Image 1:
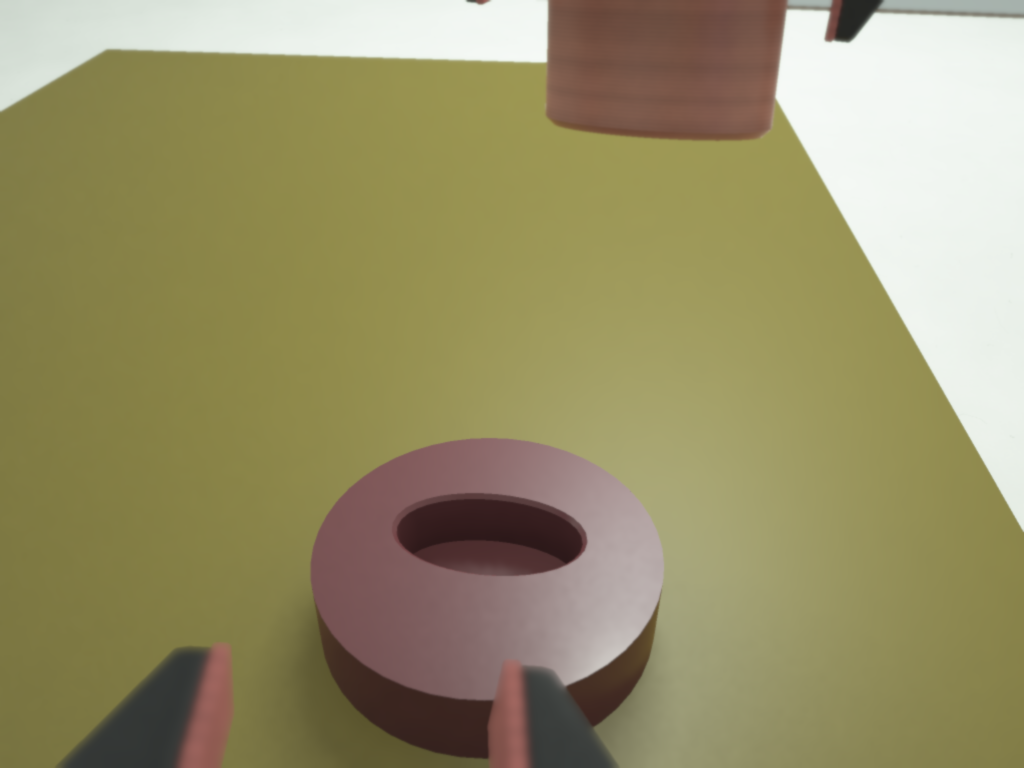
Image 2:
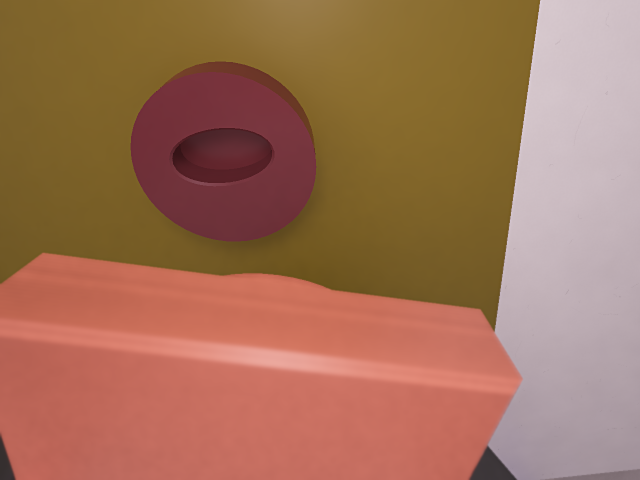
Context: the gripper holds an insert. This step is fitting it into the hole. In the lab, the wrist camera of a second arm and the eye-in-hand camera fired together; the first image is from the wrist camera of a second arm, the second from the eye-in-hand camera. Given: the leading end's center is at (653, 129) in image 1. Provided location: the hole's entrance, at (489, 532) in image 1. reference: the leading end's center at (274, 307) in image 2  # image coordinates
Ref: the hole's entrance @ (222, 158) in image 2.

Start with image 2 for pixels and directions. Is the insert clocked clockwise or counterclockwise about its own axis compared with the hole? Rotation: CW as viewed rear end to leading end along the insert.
Clockwise
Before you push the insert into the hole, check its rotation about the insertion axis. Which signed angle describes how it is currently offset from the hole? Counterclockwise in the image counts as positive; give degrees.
-16°
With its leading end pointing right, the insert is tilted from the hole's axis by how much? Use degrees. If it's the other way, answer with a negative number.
5
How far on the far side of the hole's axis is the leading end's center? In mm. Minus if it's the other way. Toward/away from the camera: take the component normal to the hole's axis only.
-12.2
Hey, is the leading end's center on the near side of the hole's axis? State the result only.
Yes
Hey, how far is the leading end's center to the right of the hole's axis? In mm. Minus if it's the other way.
21.7
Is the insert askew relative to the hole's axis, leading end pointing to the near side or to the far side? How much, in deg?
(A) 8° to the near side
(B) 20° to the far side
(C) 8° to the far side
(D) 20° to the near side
C
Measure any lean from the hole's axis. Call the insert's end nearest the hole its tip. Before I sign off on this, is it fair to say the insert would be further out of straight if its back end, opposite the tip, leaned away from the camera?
No
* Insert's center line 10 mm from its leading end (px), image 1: (658, 57)
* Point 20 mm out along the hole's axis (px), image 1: (488, 457)
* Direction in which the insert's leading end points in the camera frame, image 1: [0.00, 0.90, 0.44]
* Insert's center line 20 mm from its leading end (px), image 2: (260, 387)
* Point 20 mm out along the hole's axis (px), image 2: (212, 182)
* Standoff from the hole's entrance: 84.7 mm
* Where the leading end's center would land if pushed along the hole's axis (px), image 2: (285, 144)
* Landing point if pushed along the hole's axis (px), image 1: (610, 537)
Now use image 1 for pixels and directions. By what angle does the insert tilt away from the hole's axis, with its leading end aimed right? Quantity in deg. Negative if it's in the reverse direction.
1
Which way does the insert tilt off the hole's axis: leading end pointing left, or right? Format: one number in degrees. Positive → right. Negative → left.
1
